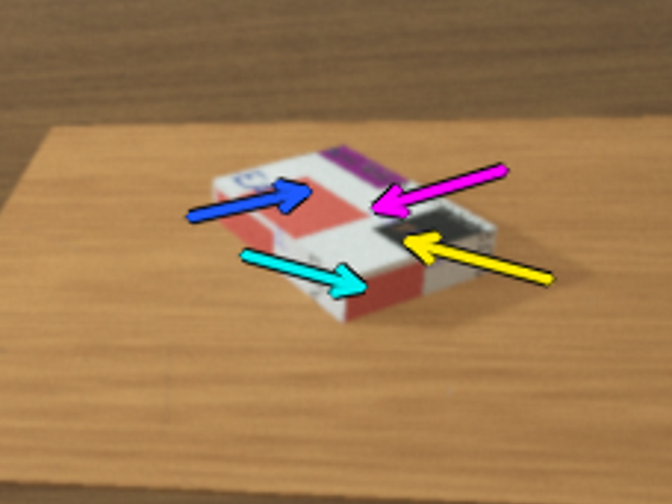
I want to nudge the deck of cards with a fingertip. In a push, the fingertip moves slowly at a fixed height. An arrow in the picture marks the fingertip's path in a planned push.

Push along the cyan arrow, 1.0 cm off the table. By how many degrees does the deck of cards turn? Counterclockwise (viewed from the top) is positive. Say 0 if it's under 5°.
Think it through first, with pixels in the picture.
The push goes from (245, 255) to (360, 287).
In the picture, it goes mostly right.
The center of mass is at (343, 222).
The push's line passes below the center of mass.
Pushing right, below the center of mass, turns it counterclockwise.
Answer: 17
